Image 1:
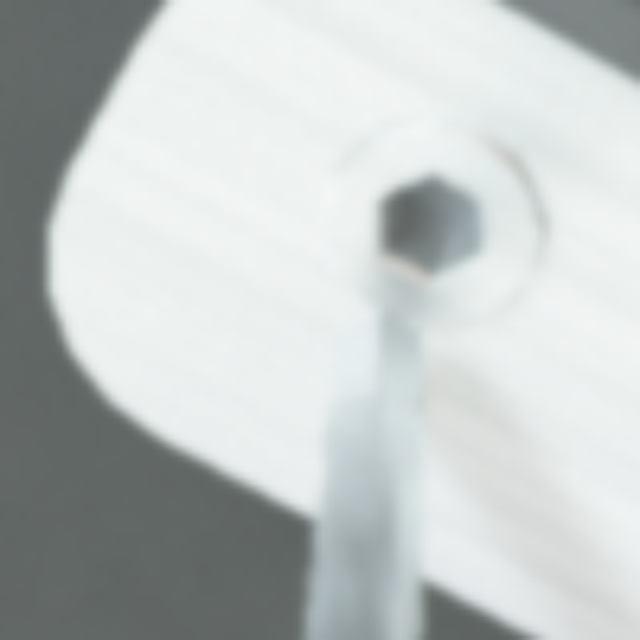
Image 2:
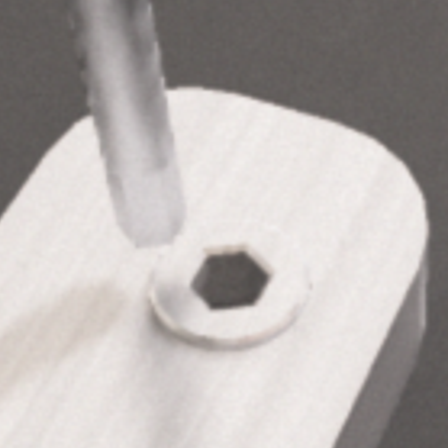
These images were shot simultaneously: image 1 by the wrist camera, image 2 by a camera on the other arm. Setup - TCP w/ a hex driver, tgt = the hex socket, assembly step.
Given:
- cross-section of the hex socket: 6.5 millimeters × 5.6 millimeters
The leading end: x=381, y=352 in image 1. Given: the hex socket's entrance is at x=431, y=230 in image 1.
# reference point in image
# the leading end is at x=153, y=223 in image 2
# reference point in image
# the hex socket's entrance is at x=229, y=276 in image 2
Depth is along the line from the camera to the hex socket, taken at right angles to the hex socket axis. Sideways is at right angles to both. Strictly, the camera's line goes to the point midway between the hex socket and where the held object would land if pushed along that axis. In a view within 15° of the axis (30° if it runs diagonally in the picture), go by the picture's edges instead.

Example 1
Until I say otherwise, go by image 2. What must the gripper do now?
Tilt the hex driver's back end 2.5° to the right and 6.7° away from the viewer, pivoting on its leading end. Shift the hex driver 5.5 mm to the right and 2.3 mm toward the viewer. Then slide it straight in.
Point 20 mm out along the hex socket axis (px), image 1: x=378, y=380
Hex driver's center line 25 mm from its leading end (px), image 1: x=366, y=583
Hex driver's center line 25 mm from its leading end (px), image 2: x=111, y=19
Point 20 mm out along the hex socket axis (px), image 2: x=215, y=100
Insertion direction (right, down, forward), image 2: [0.01, 0.75, 0.66]
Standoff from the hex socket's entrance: 4.8 mm
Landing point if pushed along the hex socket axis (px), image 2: x=157, y=262
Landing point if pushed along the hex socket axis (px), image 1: x=394, y=318
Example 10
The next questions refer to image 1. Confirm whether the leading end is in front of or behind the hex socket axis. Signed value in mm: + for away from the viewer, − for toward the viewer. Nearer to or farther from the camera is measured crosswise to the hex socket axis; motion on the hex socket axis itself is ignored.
+6.0
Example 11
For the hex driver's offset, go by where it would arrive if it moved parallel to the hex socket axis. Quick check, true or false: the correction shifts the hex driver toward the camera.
True
